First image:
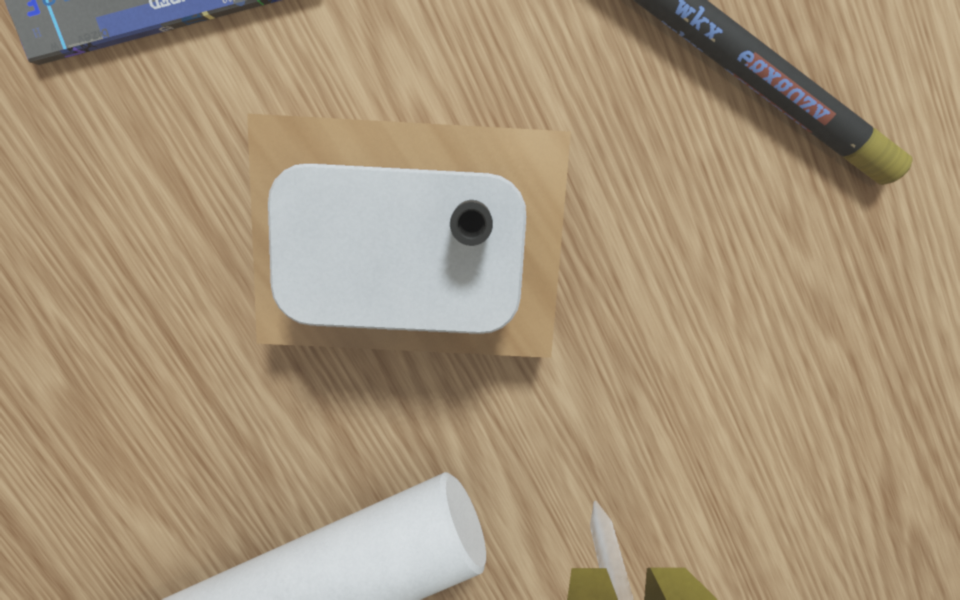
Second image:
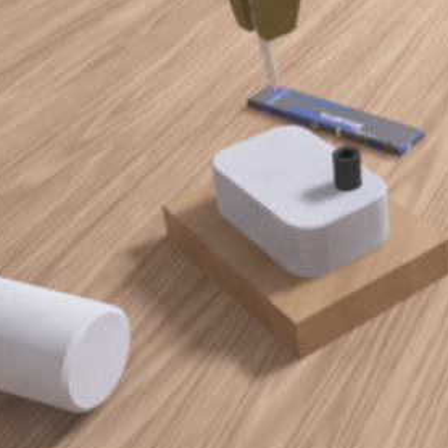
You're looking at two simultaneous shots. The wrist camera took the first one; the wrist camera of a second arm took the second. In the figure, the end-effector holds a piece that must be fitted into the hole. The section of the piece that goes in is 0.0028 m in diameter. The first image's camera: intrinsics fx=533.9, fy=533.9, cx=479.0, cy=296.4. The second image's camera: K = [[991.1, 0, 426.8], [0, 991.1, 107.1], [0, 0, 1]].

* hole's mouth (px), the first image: (471, 224)
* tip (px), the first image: (595, 502)
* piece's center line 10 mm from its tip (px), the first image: (610, 562)
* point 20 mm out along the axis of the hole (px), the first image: (470, 235)
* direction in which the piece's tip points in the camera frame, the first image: [0.03, -0.32, 0.95]
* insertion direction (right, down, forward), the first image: [-0.01, -0.22, 0.98]
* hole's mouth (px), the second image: (346, 153)
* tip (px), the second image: (275, 91)
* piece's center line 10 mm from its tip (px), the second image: (267, 54)
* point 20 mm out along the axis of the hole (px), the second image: (341, 93)
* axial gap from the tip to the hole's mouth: 39.7 mm
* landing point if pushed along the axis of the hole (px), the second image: (290, 225)
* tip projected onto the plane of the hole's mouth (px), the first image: (552, 385)

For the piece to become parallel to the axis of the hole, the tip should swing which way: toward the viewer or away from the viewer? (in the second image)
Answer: toward

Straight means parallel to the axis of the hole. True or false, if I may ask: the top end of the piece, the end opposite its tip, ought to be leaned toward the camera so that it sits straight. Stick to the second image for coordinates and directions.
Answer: False

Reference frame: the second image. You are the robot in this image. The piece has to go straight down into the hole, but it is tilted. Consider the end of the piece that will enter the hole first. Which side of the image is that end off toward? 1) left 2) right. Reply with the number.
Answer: 2

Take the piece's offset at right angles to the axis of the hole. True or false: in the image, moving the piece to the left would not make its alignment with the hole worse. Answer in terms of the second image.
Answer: False

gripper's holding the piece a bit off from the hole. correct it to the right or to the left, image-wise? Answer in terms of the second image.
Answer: to the right

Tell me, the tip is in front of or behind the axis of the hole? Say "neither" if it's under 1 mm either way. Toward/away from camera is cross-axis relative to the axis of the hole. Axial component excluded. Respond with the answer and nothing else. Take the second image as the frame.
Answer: in front

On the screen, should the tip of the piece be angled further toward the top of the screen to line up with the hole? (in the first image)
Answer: No

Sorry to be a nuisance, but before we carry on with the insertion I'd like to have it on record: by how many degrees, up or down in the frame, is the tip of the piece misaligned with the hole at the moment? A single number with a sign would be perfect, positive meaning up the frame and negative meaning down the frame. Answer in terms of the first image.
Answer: +6°

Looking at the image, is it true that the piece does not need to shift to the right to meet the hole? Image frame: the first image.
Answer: Yes

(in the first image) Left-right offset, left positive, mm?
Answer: -16.5 mm
